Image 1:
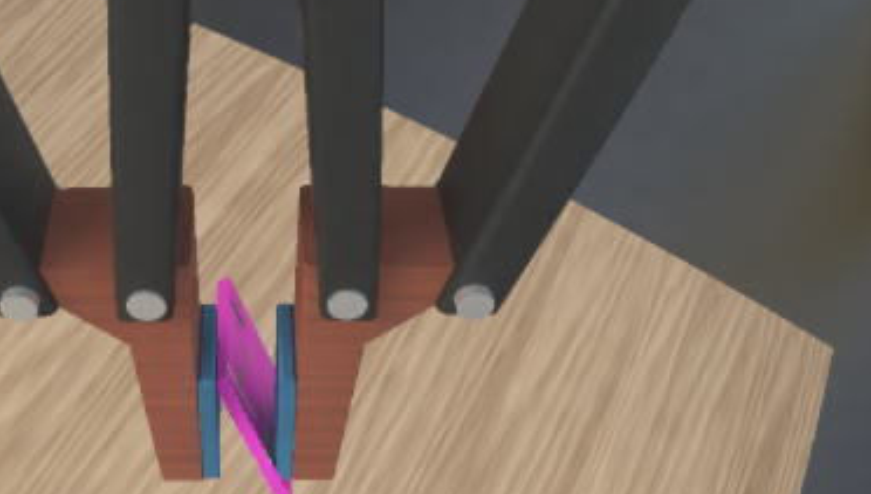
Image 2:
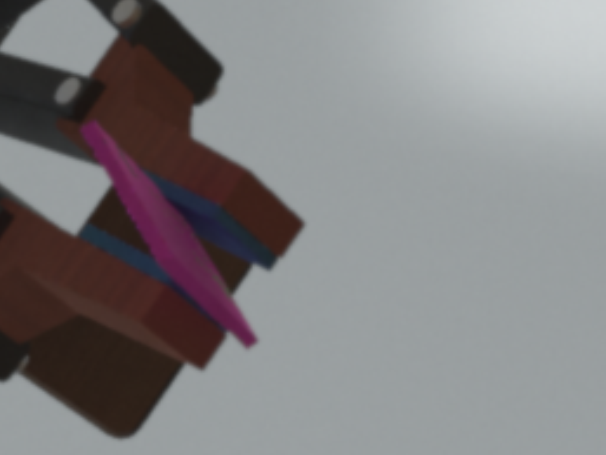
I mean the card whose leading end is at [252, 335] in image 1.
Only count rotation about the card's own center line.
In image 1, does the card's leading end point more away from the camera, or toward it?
away
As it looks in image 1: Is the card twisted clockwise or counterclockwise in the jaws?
counterclockwise
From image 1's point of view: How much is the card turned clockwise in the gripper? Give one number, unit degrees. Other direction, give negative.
-24
